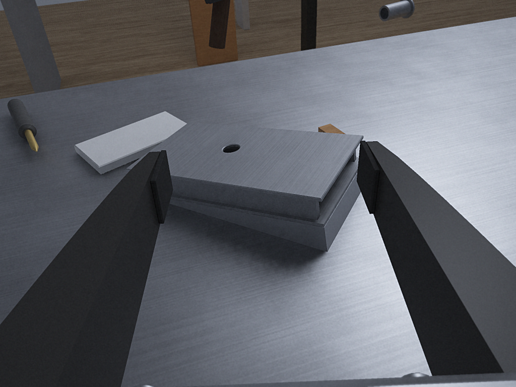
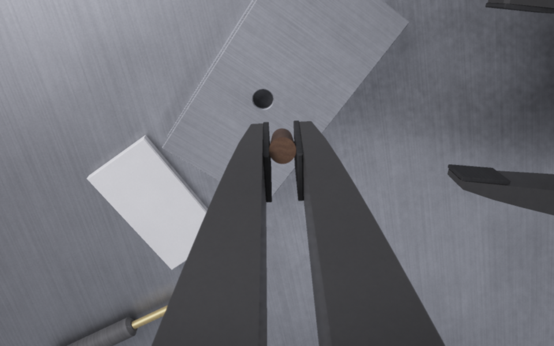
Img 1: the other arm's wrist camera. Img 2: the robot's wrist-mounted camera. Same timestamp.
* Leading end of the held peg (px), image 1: (216, 46)
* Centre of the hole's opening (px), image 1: (231, 148)
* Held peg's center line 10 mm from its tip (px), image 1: (219, 22)
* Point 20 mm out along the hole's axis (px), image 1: (223, 112)
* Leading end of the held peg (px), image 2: (282, 138)
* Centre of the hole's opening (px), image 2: (263, 99)
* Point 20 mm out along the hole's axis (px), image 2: (262, 115)
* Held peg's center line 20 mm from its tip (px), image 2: (282, 144)
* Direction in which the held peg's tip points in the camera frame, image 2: [0.01, -0.16, 0.99]
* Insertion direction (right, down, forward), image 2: [-0.01, -0.45, 0.89]
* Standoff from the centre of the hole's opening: 53.3 mm
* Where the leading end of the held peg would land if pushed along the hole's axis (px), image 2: (279, 91)
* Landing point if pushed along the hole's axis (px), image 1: (238, 153)

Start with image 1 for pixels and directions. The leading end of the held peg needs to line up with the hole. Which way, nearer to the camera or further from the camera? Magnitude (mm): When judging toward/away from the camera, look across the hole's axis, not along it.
Further, 7.3 mm

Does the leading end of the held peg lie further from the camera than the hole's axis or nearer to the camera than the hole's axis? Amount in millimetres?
Nearer, 7.3 mm

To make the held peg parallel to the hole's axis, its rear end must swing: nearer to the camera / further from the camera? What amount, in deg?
Nearer, 1°

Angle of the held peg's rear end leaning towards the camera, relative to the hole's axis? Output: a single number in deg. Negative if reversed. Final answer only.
-1

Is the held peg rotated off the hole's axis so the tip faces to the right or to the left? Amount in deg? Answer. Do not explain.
Left, 18°

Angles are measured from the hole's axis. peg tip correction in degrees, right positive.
18

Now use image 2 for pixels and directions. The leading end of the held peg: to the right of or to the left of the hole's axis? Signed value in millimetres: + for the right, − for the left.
7.2

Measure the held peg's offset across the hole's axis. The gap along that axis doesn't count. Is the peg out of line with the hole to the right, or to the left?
right

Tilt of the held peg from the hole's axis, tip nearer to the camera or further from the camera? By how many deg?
Further, 18°

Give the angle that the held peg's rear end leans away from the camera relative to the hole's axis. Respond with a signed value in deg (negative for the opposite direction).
-18
